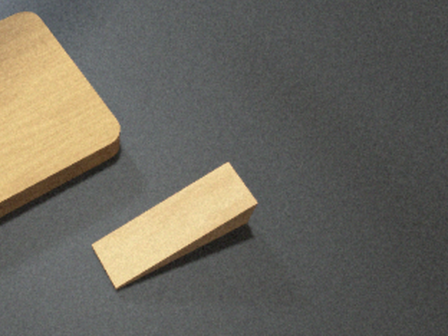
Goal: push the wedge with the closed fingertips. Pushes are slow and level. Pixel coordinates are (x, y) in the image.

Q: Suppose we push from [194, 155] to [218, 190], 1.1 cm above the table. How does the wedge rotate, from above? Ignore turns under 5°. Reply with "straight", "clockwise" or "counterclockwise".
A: clockwise

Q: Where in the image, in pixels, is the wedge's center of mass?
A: [188, 220]
